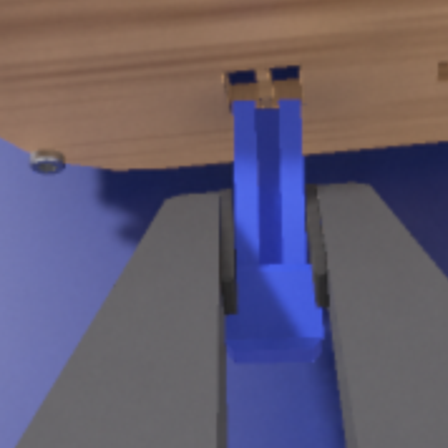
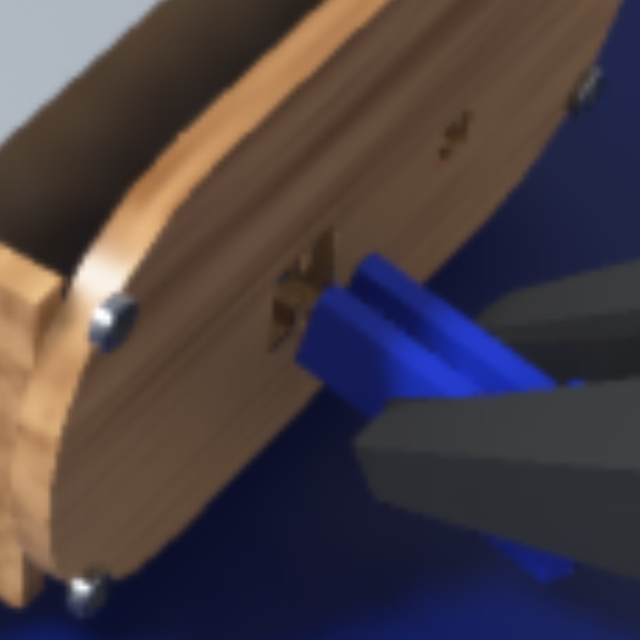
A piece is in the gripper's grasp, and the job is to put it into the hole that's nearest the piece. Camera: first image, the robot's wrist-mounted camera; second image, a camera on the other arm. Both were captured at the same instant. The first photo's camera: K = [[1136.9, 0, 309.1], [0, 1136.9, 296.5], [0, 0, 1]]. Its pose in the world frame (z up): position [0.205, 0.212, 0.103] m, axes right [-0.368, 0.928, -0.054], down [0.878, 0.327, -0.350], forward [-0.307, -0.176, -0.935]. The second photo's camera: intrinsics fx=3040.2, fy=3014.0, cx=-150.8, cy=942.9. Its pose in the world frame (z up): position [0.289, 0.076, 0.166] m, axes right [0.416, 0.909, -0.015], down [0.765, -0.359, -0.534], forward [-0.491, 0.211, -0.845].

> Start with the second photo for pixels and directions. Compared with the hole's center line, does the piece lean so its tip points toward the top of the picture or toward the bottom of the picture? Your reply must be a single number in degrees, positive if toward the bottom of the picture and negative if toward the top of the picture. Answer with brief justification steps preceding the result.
Tip at (332, 305)
10 mm back along its center line: (432, 379)
If it were straight, that would be at (440, 364)
The difference has a component of 17.3 px toward the bottom of the picture
At about 13.34 px/mm, that's 17.3 / 13.34 = 1.3 mm
Its tail end leans asin(1.3 / 10) = 7° that way, so its tip points toward the top of the picture
Answer: -7
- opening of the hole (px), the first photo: (264, 89)
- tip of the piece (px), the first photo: (267, 112)
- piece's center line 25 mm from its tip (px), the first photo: (273, 332)
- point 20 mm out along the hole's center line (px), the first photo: (276, 253)
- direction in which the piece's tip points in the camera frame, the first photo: [-0.03, -0.97, 0.22]
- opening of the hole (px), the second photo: (302, 288)
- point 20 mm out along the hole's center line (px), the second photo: (520, 406)
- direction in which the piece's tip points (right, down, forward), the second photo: [-0.73, -0.63, 0.25]
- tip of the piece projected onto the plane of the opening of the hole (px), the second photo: (303, 289)
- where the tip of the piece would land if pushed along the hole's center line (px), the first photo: (266, 90)
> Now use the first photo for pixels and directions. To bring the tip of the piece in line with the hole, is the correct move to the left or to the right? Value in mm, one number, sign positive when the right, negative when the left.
-0.2
